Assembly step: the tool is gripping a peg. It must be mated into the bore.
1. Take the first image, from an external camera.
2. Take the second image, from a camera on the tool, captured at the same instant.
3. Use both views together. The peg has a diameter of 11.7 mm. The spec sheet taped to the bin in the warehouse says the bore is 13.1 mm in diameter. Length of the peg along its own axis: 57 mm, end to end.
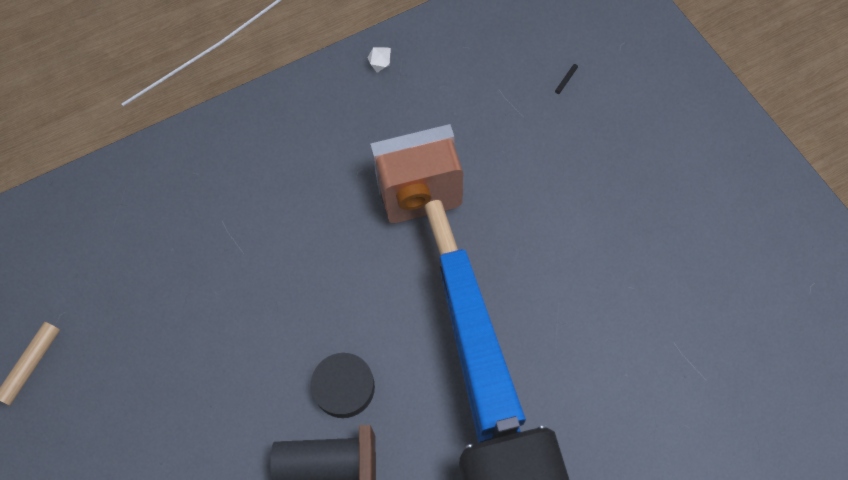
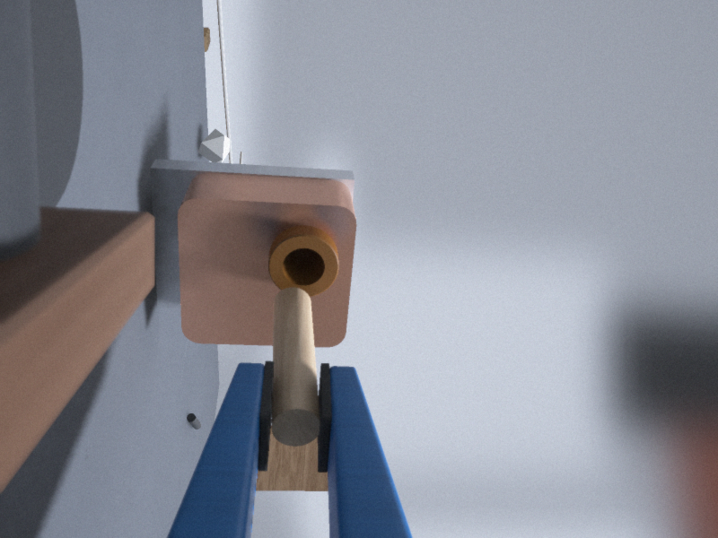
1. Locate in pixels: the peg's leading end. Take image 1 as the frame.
(433, 204)
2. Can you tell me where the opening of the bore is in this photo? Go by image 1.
(415, 202)
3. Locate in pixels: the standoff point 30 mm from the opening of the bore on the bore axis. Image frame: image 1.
(427, 242)
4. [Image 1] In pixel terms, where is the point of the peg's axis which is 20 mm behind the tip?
(442, 231)
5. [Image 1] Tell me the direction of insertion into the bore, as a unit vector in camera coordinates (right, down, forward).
[-0.26, -0.88, 0.40]
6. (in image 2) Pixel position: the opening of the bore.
(303, 267)
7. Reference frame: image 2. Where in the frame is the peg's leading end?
(292, 303)
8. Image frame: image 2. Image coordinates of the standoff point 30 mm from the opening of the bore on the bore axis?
(304, 317)
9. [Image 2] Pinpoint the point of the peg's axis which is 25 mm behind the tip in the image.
(293, 350)
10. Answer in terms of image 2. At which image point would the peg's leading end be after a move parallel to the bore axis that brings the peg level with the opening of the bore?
(292, 297)
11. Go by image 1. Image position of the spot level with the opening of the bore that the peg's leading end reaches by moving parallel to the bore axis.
(431, 199)
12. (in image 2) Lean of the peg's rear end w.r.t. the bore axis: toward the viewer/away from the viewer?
Away
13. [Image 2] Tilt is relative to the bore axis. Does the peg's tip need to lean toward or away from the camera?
It needs to lean away from the camera.
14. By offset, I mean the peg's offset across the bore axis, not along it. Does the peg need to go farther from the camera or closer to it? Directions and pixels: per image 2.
Closer to the camera, by 10.9 mm.
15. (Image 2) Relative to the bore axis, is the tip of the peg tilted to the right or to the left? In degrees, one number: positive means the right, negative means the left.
-1
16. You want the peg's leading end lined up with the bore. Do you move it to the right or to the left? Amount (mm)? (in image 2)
Right, 3.6 mm
